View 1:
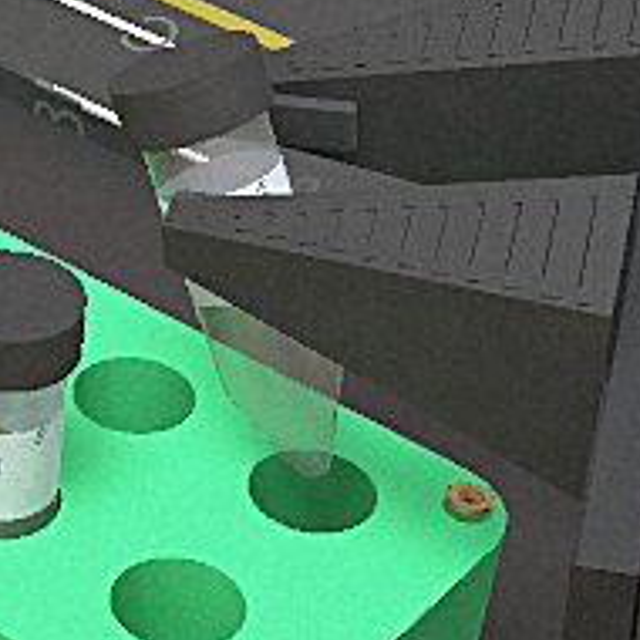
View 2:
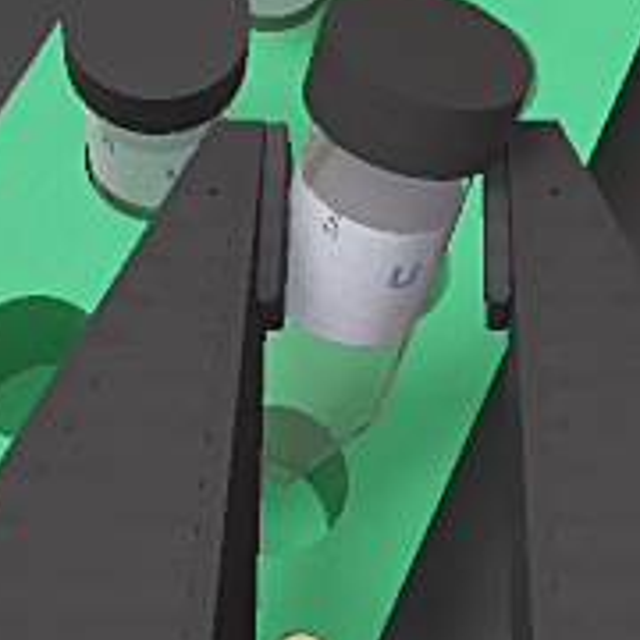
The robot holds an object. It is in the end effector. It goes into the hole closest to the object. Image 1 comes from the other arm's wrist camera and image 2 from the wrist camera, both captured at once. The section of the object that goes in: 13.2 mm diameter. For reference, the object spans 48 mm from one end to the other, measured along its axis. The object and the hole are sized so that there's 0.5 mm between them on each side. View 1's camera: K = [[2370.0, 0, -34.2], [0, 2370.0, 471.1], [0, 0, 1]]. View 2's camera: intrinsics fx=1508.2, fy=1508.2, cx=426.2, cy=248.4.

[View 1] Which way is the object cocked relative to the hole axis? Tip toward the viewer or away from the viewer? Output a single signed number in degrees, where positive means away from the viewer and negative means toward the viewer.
-12

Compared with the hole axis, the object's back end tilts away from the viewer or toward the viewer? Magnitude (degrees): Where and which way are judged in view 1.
12° away

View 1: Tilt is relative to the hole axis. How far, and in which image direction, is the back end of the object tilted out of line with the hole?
25° to the left

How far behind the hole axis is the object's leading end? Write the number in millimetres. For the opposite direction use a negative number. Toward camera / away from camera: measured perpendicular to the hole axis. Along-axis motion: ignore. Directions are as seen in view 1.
0
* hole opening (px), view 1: (312, 490)
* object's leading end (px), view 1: (315, 470)
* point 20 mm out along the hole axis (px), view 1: (338, 344)
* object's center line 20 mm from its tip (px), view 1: (261, 306)
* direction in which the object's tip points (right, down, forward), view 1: [0.34, 0.86, 0.37]
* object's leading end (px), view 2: (279, 471)
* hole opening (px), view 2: (272, 479)
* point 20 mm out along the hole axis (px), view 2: (288, 417)
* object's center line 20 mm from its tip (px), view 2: (333, 316)
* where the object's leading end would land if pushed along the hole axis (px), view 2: (277, 478)
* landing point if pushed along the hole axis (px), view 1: (312, 488)

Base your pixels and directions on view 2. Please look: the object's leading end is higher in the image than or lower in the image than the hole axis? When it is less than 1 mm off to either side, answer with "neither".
neither
